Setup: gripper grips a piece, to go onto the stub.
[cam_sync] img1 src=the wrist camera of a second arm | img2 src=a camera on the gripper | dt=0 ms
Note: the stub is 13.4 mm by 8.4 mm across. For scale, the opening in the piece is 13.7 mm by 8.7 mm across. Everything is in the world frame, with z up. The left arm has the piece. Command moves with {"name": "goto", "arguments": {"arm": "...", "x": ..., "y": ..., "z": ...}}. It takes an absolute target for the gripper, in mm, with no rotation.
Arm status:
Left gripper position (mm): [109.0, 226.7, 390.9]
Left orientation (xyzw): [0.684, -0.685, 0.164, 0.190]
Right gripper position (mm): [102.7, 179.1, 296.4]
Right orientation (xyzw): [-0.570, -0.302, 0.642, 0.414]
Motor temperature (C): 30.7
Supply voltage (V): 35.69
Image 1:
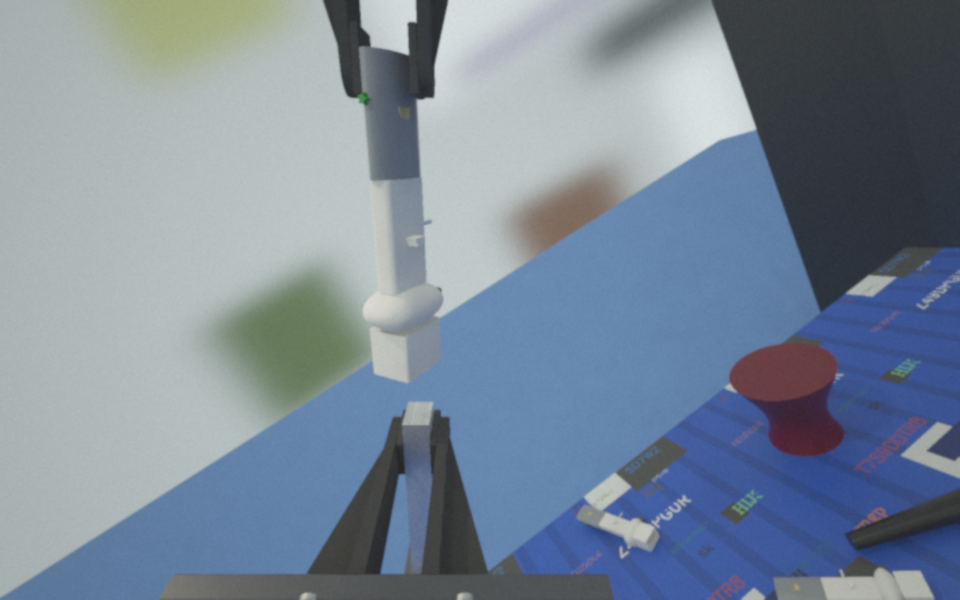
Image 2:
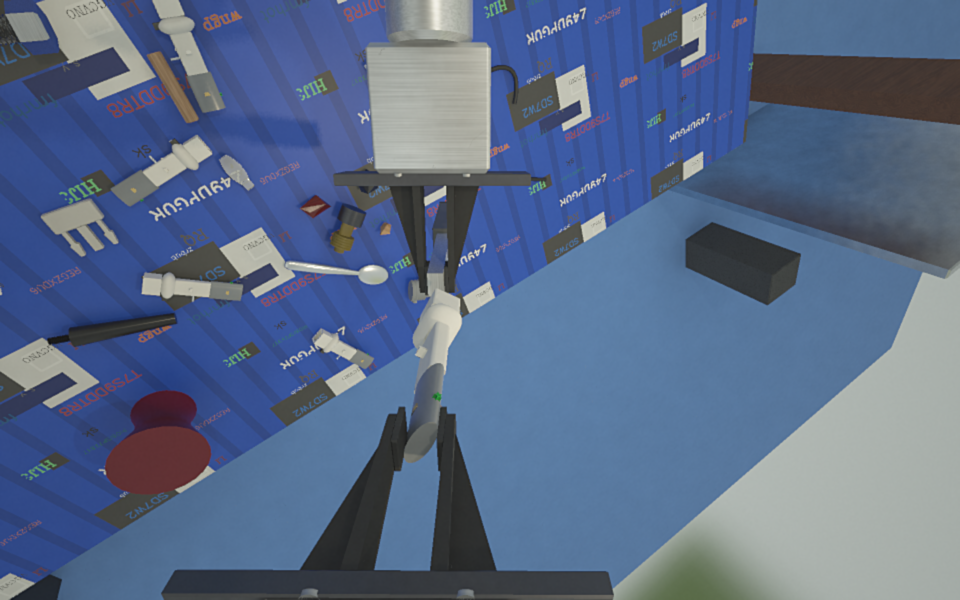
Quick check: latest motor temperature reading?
30.7 C

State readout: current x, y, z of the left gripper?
[109.0, 226.7, 390.9]
